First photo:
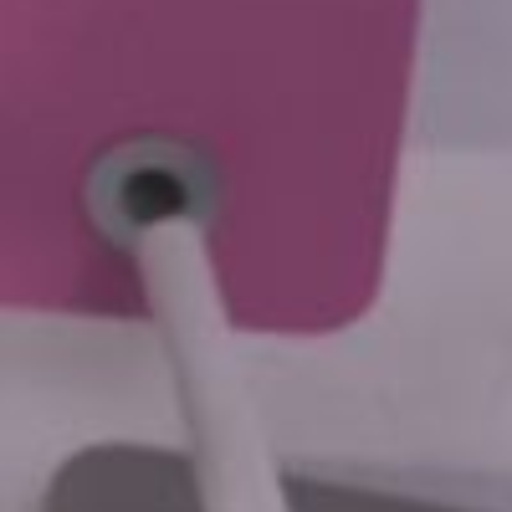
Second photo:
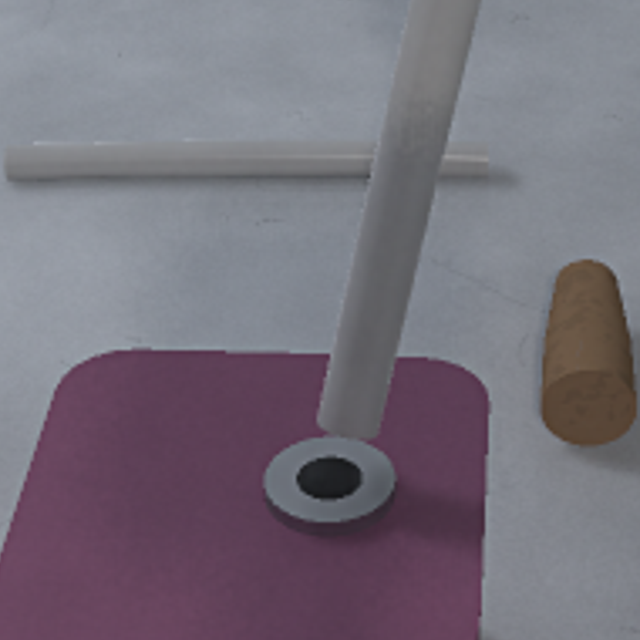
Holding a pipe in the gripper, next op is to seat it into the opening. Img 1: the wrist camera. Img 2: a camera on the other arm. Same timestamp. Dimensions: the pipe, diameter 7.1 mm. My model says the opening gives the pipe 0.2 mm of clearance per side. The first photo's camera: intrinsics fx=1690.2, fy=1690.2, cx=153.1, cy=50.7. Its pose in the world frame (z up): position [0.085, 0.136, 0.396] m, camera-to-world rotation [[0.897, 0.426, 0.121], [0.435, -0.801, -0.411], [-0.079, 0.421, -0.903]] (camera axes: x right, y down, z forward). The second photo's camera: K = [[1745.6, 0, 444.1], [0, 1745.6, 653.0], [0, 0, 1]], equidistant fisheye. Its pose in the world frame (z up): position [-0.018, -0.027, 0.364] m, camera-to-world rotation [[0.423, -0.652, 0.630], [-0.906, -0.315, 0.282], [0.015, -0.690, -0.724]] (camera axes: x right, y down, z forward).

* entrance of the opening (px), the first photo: (152, 197)
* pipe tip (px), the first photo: (168, 243)
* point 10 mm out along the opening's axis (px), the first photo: (145, 245)
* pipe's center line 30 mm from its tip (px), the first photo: (232, 463)
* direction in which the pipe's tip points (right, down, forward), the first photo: [-0.19, -0.60, 0.78]
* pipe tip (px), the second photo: (347, 426)
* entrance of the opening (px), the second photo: (329, 478)
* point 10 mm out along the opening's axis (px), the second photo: (327, 409)
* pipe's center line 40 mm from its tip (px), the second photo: (426, 83)
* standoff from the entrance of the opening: 6 mm
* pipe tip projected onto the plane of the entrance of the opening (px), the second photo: (348, 466)
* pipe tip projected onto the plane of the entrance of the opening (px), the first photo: (171, 215)
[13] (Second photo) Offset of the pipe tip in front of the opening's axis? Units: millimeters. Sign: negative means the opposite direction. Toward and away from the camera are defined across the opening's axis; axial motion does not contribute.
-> -2
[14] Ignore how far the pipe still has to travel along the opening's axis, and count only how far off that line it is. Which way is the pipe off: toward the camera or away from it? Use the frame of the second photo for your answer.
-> Away from the camera, 2 mm.
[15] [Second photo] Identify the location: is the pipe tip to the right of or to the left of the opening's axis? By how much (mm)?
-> right, 2 mm
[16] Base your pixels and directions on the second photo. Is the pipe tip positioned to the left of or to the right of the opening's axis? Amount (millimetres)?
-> right, 2 mm
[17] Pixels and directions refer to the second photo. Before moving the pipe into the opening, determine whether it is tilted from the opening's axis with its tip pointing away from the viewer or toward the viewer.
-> toward
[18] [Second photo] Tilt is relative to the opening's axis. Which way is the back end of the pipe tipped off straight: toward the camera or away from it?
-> The back end is tipped away from the camera.
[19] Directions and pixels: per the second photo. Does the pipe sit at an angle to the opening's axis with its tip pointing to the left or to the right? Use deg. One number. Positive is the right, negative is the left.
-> -13
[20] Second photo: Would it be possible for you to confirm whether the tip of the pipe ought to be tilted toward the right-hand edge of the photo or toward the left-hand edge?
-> It ought to be tilted toward the right-hand edge.
